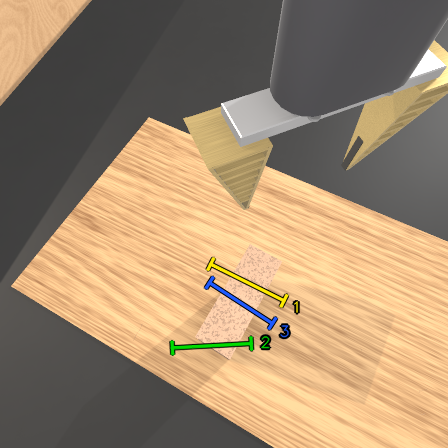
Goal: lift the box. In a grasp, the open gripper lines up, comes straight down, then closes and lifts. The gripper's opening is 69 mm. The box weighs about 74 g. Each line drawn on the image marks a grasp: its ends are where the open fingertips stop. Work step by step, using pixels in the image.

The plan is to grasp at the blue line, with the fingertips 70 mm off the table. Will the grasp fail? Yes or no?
Open fingertips: [209, 282] and [272, 323]
Way in: clear.
The fingers overlap it by 28 mm from their tips.
Width at the pads: 32 mm
Once gripped, the pads press on it head-on.
Weight: about 74 g
Center of mass: [238, 306], 1 mm horizontally from the middle of where it's gripped
The pads can hold that.
Answer: No
